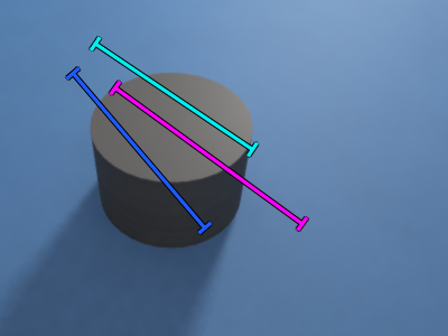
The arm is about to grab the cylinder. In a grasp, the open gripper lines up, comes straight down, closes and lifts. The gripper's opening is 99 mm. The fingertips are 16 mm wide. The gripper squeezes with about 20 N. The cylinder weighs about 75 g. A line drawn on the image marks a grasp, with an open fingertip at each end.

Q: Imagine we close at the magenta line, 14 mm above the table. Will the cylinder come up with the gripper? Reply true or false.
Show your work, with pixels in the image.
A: Open fingertips: (115, 87) and (302, 223)
Way in: clear.
The fingers overlap it by 21 mm from their tips.
Width at the pads: 53 mm
Once gripped, the pads press on it about 10° from head-on.
Weight: about 75 g
Center of mass: (171, 156), 13 mm horizontally from the middle of where it's gripped
The pads can hold that.
Answer: true
